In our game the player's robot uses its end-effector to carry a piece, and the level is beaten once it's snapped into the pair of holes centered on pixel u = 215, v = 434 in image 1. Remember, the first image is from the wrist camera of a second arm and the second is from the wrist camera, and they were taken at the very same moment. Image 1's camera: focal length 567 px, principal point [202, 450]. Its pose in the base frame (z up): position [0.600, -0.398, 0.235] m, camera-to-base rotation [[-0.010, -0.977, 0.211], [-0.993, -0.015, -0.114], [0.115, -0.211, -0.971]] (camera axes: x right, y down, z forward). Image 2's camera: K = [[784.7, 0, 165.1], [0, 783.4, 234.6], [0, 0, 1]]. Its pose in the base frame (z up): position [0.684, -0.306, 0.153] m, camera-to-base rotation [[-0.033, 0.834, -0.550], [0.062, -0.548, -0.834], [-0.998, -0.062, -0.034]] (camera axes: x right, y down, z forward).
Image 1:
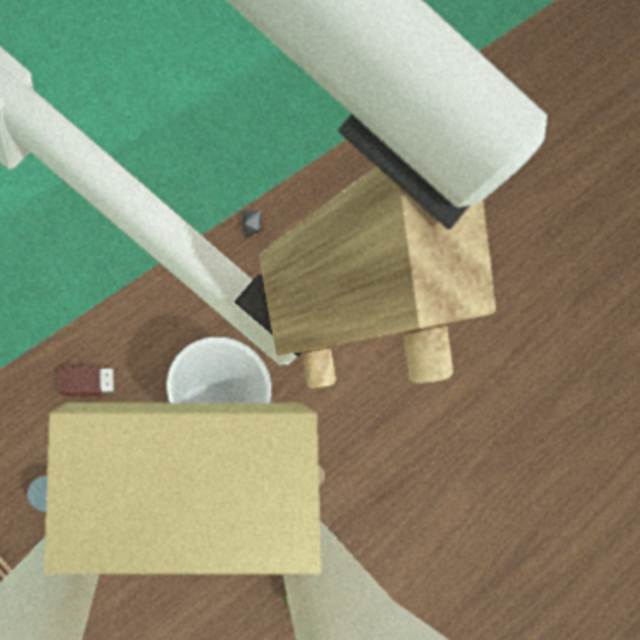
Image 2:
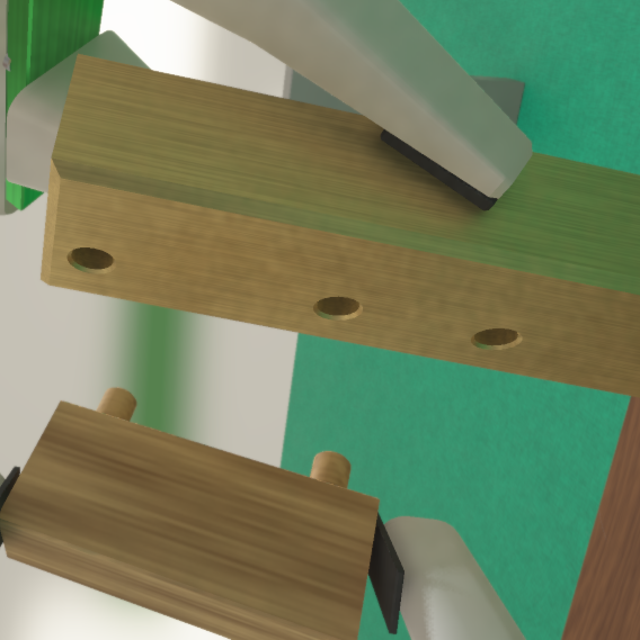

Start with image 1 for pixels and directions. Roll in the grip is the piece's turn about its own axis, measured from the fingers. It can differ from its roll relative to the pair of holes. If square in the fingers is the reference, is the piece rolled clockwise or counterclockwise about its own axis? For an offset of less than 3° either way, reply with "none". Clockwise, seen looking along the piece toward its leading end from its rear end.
none
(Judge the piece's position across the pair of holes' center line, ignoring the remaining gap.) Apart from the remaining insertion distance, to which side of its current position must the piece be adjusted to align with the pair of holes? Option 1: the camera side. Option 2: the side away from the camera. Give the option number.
1
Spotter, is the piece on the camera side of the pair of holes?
No
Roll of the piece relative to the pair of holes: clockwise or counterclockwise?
Counterclockwise
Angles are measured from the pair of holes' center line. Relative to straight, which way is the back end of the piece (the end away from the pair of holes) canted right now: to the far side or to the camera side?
Camera side
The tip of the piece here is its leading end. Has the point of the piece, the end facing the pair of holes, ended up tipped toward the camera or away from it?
Away from it
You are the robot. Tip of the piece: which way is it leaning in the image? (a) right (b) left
a
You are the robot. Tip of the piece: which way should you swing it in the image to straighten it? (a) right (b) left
b
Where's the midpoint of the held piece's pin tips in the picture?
[367, 383]
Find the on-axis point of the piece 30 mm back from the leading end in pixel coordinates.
[342, 222]
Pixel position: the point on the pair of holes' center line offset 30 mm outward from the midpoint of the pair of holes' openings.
[215, 269]
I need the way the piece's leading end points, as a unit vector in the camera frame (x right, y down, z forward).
[0.19, 0.97, 0.14]
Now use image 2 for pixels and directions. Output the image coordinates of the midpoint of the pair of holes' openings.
[216, 285]
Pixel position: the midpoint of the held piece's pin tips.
[224, 427]
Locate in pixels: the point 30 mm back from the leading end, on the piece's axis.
[169, 585]
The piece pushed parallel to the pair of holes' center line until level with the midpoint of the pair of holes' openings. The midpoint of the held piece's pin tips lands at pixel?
[228, 368]
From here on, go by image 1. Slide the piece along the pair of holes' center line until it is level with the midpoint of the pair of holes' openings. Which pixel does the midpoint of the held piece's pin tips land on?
[369, 442]
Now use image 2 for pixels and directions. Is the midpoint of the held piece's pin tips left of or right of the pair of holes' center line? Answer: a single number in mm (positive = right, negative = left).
3.3
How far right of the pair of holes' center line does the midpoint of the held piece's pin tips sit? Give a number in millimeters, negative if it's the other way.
3.3
